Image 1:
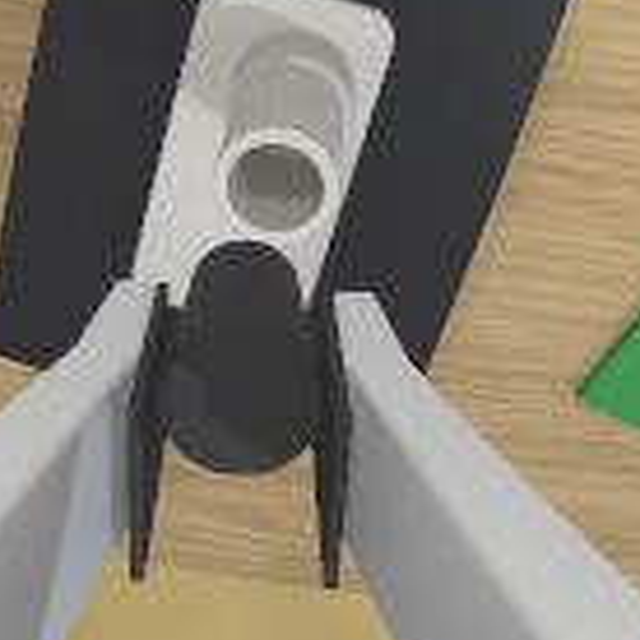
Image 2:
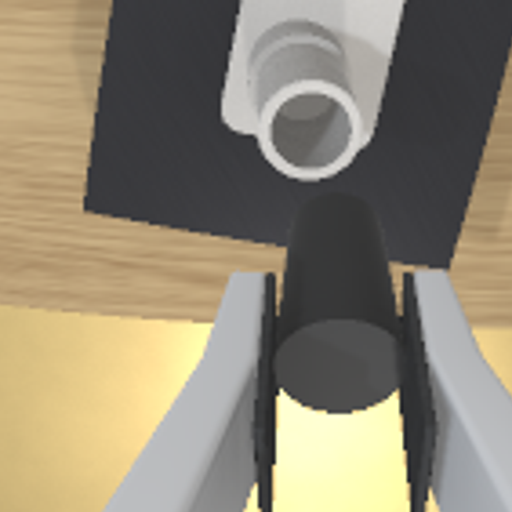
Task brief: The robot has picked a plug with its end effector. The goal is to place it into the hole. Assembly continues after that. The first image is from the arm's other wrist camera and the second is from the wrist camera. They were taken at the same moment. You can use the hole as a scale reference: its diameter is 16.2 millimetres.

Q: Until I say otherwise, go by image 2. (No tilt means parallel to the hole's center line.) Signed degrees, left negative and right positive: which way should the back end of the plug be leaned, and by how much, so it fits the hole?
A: +6.0°
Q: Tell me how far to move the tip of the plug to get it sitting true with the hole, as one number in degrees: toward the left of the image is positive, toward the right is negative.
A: 6.0°
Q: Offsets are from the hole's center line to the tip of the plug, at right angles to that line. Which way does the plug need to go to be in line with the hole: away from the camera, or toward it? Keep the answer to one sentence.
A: It needs to go toward the camera.
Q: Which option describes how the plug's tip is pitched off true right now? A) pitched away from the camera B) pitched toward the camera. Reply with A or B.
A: B
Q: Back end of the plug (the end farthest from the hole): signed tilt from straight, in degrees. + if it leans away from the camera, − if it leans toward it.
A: 6.9°
